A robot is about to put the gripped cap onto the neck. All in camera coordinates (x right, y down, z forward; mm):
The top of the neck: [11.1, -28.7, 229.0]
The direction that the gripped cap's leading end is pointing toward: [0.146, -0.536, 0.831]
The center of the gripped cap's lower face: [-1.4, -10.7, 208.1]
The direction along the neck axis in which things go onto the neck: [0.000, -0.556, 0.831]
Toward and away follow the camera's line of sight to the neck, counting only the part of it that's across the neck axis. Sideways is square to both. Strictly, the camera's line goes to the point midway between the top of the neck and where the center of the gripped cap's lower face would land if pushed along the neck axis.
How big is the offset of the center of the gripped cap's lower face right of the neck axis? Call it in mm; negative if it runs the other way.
-12.7
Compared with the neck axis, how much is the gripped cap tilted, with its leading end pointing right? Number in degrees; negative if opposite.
8.4
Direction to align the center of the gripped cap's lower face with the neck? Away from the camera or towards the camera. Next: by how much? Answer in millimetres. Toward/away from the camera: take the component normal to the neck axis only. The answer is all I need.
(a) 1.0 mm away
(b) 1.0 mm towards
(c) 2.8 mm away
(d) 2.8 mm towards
d
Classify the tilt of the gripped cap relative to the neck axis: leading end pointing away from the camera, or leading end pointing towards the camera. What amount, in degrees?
away, 1.4°
